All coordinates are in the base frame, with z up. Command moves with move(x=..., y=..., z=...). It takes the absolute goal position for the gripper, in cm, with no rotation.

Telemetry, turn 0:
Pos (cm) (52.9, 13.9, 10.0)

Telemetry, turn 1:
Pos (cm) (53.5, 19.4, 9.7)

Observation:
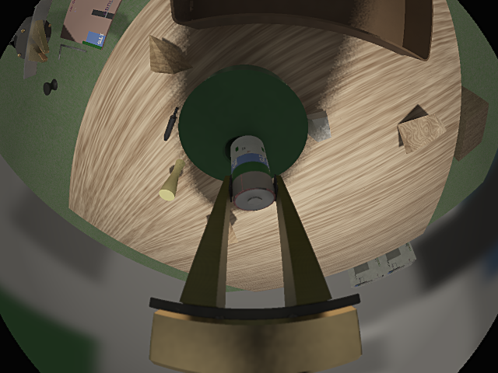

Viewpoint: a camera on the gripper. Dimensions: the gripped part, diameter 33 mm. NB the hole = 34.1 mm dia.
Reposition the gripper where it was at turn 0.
move(x=52.9, y=13.9, z=10.0)

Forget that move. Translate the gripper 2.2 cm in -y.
move(x=53.5, y=17.2, z=9.7)
